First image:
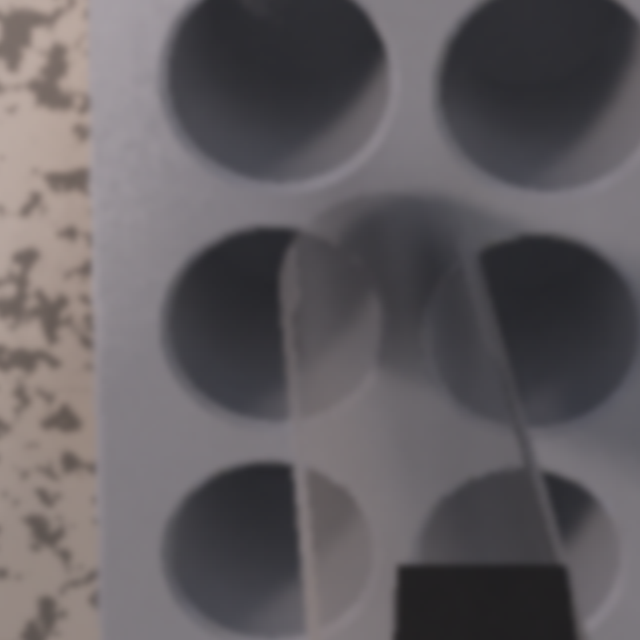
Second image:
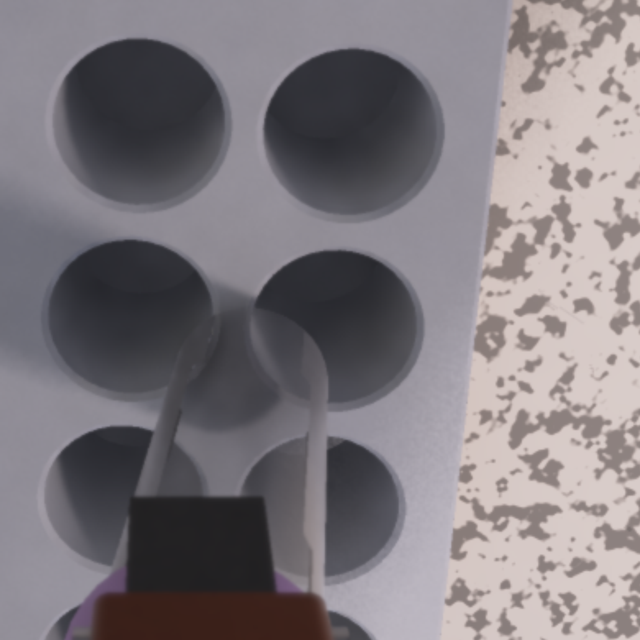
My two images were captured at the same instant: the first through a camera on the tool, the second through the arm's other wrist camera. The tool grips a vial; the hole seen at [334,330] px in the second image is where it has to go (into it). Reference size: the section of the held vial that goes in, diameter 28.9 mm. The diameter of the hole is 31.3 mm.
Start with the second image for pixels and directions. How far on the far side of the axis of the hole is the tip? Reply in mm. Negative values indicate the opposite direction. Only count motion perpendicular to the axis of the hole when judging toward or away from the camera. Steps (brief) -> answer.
The second image: tip at (250, 379), hole at (334, 330)
The first image: tip at (380, 280), hole at (274, 329)
Let g be the gap along the axis, d the offset away from the second image's camera, and s the offset to the right in the second image
s ≈ -16.7 mm
In the second image it looks 5.9 mm out along the axis: 0.41 g + 0.91 d + 0.07 s = 5.9
In the first image it looks -8.9 mm out along the axis: 0.43 g - 0.86 d + 0.27 s = -8.9
Solving: g = 2.8 mm, d = 6.5 mm
Final answer: 6.5
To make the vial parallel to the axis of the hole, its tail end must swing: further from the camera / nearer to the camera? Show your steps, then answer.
If it were straight, the vial would be seen about 26° from end-on
It's seen about 21° from end-on
Its tail end leans 26 - 21 = 5° nearer to the camera, so its tip points further from the camera
Final answer: Further
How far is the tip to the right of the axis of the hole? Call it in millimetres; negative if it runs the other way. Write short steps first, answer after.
Tip at (250, 379), hole at (334, 330)
Gap along the axis ≈ 2.7 mm
Pushed straight in, it lands at (250, 373)
Its miss has a component of 88.9 px to the left
Scale that way ≈ 5.32 px/mm
Offset = 88.9 / 5.32 = 16.7 mm
Final answer: -16.7
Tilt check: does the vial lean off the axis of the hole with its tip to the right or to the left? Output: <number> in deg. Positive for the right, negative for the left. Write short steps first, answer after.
Tip at (250, 379)
30 mm back along its center line: (240, 444)
If it were straight, that would be at (256, 458)
The difference has a component of 14.1 px to the left
At about 5.96 px/mm, that's 14.1 / 5.96 = 2.4 mm
Its tail end leans asin(2.4 / 30) = 5° that way, so its tip points to the right
Final answer: 5
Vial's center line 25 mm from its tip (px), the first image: (396, 370)
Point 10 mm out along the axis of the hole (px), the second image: (338, 352)
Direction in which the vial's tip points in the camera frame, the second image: [0.12, -0.21, 0.97]
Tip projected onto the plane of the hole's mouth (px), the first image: (380, 272)
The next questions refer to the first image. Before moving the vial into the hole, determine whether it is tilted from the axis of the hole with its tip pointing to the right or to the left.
Left
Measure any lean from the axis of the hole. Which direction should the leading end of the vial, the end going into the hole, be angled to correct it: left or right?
right
